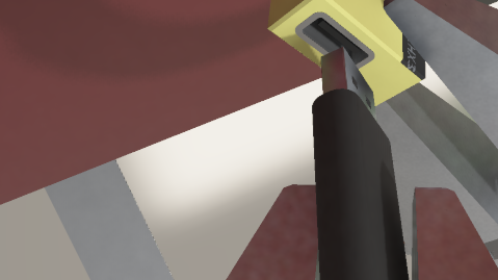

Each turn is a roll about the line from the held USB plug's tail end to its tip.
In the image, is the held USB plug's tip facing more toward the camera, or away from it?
Away
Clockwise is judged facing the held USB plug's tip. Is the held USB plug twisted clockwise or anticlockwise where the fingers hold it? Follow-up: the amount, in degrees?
26° clockwise
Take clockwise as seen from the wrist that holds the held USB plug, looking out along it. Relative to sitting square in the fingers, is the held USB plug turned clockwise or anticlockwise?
Anticlockwise
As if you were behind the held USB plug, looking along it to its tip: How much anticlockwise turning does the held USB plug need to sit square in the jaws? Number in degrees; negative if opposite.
-26
